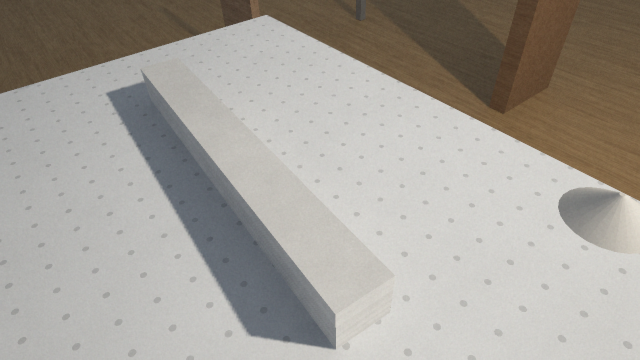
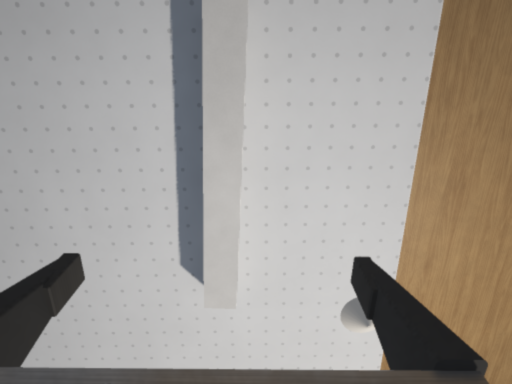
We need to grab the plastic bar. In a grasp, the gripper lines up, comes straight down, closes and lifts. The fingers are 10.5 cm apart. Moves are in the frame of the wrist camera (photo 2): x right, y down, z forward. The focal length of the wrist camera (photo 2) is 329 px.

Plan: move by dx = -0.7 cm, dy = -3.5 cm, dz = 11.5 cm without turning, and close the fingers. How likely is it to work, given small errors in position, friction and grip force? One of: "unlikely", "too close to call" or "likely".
unlikely

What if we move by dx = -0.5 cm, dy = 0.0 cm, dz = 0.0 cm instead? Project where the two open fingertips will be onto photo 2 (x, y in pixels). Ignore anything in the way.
(71, 266) and (339, 269)

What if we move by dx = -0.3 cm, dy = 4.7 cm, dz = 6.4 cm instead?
(135, 321) and (314, 323)

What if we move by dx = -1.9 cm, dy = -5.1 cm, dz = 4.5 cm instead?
(91, 150) and (291, 154)

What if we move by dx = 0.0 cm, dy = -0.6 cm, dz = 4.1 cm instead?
(125, 236) and (328, 238)
